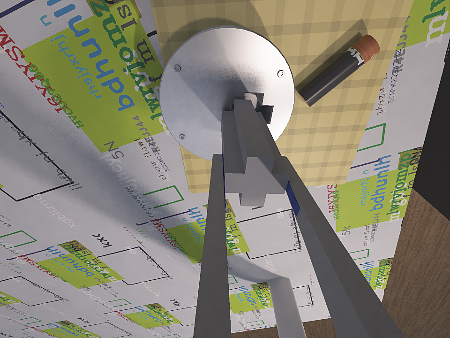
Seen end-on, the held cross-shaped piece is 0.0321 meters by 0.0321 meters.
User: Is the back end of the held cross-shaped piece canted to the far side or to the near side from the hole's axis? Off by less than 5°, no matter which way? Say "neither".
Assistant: neither
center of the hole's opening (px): [251, 114]
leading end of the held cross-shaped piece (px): [240, 118]
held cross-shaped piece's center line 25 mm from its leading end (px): [243, 132]
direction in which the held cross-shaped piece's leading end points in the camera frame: [-0.03, -0.59, 0.81]
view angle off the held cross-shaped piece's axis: 23°
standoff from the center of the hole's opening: 3.2 mm
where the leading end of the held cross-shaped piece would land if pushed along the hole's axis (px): [240, 117]
